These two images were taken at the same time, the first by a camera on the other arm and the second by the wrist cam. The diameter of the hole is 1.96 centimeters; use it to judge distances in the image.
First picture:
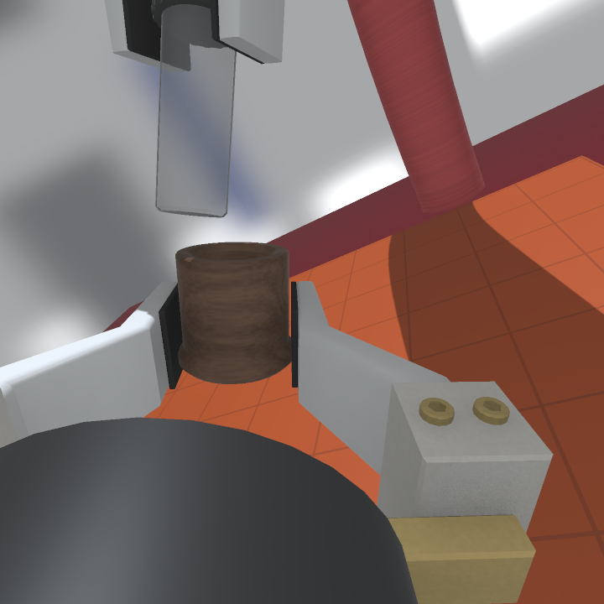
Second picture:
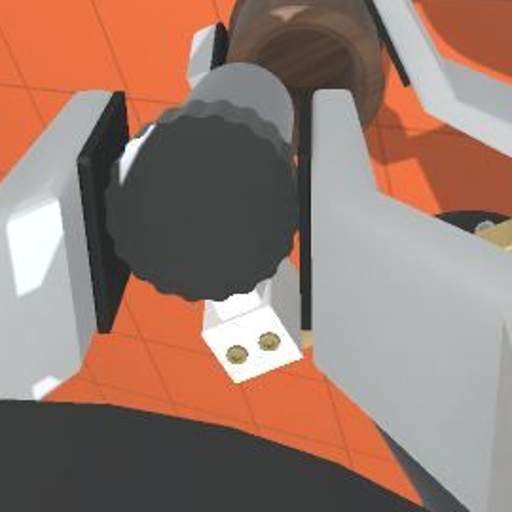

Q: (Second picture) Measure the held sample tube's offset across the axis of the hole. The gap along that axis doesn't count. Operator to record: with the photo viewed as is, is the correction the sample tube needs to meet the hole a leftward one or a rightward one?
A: Rightward
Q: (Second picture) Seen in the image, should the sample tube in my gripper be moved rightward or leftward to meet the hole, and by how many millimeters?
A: Rightward, 10.3 mm
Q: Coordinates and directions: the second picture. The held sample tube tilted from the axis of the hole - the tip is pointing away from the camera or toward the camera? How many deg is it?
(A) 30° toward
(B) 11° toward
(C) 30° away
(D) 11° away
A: D
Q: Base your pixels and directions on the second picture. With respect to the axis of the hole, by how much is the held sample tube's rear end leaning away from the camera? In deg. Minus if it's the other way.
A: -11
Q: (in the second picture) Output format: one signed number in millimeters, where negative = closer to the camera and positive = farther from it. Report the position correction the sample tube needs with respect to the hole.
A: -3.4
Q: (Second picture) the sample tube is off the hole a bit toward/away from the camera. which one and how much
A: away, 3.4 mm
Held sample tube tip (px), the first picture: (191, 214)
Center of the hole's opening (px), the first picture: (233, 250)
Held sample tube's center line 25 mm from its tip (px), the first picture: (196, 113)
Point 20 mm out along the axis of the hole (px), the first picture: (229, 170)
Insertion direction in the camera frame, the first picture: [-0.01, 0.95, 0.30]
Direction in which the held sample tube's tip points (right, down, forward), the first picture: [-0.08, 0.99, 0.13]
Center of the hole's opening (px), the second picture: (304, 84)
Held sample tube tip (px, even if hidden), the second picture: (241, 114)
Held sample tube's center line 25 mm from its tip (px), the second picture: (227, 148)
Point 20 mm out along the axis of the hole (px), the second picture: (302, 128)
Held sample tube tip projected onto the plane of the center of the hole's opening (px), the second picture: (245, 94)
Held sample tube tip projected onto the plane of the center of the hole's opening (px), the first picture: (194, 248)
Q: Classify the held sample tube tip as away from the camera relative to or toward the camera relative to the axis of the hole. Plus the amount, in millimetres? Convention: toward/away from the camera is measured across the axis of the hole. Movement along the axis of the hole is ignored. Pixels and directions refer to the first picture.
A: 4.4 mm away
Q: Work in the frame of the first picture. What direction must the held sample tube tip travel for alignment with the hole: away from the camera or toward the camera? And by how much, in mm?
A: 4.4 mm toward
